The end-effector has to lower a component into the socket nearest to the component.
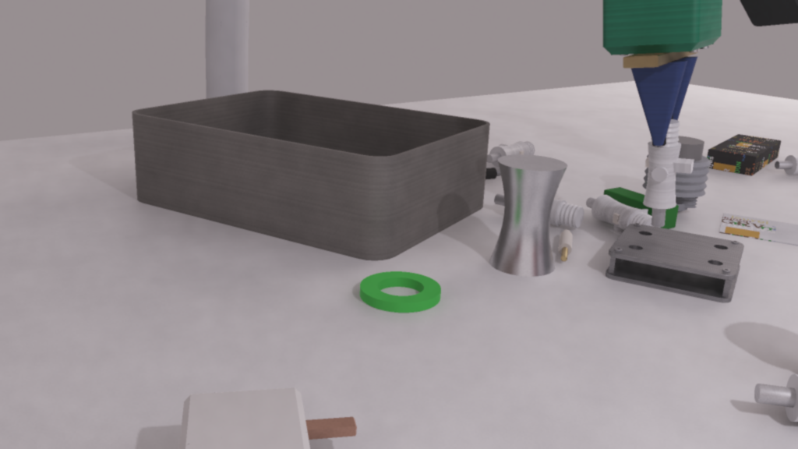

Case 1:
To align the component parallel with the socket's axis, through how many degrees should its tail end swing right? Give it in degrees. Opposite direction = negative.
4

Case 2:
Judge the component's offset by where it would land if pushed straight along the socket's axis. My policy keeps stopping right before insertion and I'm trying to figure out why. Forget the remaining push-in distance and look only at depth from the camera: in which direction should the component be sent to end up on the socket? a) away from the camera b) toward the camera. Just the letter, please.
a

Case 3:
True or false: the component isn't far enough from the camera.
True

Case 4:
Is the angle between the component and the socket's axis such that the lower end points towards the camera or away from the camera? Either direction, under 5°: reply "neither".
neither
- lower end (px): (657, 225)
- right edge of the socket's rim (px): (652, 234)
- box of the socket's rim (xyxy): [638, 231, 652, 235]
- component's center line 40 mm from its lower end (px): (662, 163)
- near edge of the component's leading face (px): (657, 227)
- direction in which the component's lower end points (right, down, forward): [0.04, 0.94, 0.34]
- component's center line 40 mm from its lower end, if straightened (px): (667, 162)
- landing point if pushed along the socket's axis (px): (655, 237)
